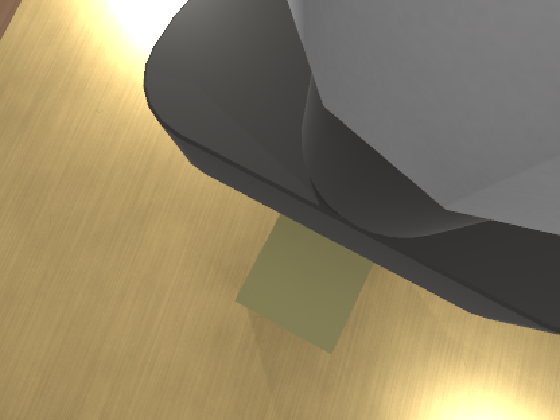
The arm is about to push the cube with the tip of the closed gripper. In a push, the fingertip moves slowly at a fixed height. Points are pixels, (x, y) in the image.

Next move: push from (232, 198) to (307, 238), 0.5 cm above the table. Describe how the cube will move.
It slides, and turns clockwise by about 35° (seen from above).

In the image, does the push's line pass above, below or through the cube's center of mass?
Above it

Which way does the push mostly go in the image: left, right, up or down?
right
